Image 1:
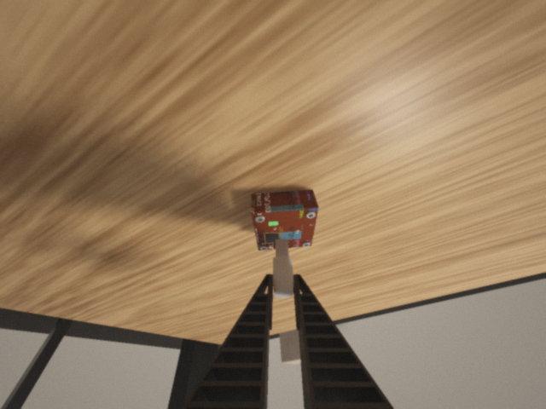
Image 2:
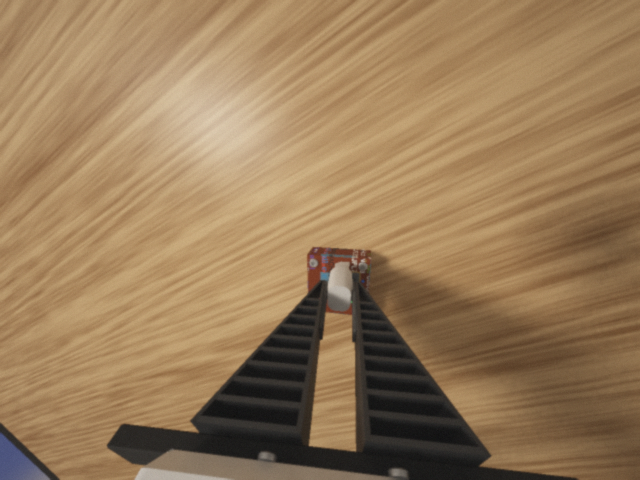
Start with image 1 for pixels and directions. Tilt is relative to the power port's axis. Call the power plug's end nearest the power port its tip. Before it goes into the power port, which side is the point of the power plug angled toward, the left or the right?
It's angled toward the right.

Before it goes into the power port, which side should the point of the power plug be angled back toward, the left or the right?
It should be angled back toward the left.

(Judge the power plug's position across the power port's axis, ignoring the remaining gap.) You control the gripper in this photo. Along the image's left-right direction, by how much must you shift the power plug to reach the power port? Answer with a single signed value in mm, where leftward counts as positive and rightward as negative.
+7.2 mm

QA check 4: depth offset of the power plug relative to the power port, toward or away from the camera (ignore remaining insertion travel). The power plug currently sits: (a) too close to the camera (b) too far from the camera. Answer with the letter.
b

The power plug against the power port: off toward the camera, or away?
away

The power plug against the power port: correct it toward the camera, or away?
toward the camera
